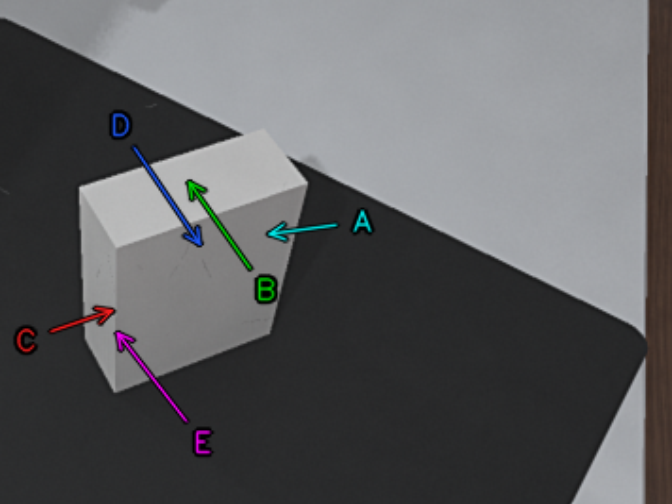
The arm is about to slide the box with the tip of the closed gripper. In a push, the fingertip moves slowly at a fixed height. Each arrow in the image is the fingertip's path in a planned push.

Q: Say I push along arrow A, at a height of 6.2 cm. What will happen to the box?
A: It slides along with almost no turn.
